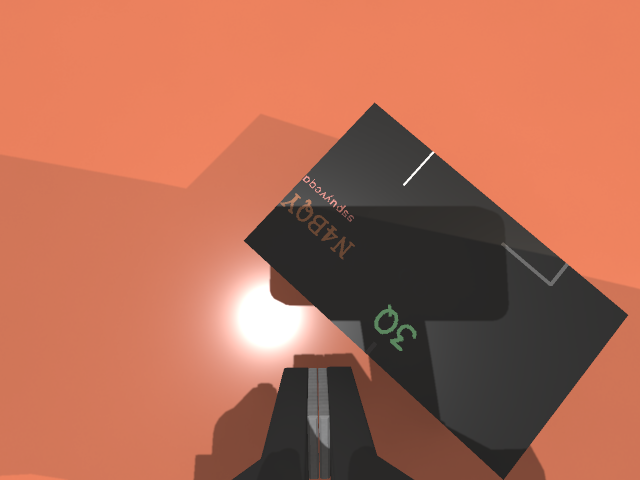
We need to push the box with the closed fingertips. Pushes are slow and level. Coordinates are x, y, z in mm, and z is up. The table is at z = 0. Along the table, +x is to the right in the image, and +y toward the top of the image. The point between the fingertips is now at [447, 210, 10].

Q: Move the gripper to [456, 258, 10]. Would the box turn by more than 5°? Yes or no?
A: Yes

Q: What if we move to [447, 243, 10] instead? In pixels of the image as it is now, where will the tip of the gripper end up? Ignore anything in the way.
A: [318, 271]

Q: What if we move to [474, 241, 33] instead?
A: [442, 276]

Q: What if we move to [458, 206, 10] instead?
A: [360, 411]

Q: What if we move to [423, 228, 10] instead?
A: [231, 327]
